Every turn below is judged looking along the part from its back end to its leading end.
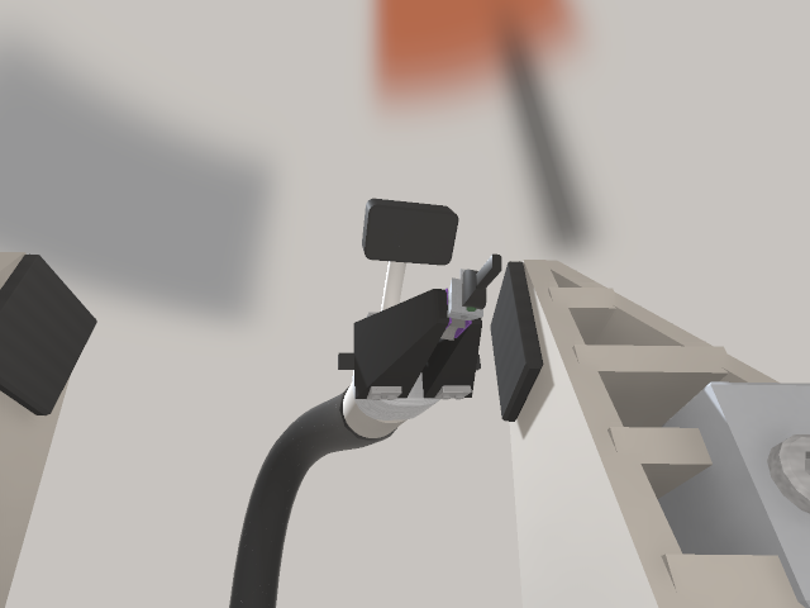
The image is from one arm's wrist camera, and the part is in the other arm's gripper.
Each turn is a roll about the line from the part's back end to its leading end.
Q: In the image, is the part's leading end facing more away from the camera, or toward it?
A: Toward
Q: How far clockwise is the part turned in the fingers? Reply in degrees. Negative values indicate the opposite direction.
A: -8
